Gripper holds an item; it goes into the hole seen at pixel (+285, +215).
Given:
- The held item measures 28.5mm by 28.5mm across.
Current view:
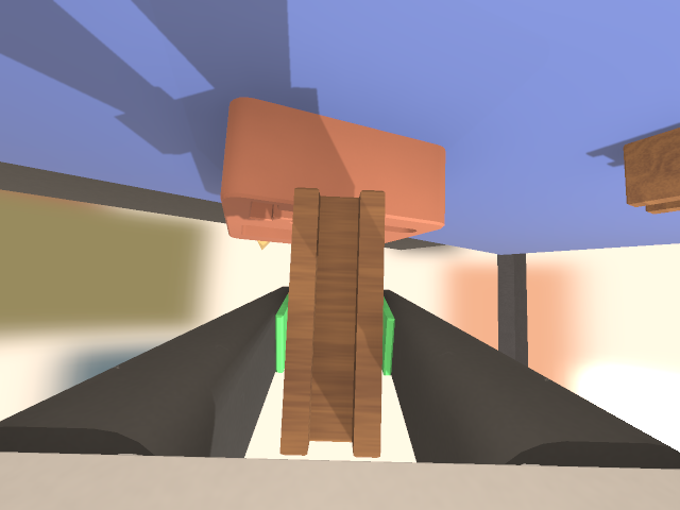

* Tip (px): [339, 201]
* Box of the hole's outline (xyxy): [249, 203, 326, 224]
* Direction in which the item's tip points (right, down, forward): [0.04, -0.99, 0.11]
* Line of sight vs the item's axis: 73.0°
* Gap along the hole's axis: 1.3 mm
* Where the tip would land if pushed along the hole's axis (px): [339, 198]
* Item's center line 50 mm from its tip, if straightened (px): [332, 343]
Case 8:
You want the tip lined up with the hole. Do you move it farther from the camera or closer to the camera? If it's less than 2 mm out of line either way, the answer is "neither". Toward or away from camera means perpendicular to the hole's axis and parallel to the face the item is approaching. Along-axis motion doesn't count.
Farther
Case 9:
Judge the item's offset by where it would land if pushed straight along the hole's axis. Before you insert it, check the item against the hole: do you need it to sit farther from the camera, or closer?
Farther
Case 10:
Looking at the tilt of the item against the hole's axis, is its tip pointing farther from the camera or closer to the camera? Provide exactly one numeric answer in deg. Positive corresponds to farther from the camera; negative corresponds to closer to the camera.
0.3
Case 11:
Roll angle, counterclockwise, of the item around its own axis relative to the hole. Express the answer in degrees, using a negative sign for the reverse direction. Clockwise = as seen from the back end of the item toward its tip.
18.8
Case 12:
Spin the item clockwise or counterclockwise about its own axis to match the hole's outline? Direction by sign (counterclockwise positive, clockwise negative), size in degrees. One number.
-18.8
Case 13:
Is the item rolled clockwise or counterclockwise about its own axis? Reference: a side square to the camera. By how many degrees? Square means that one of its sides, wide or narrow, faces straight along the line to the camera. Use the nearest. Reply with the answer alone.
0.0°
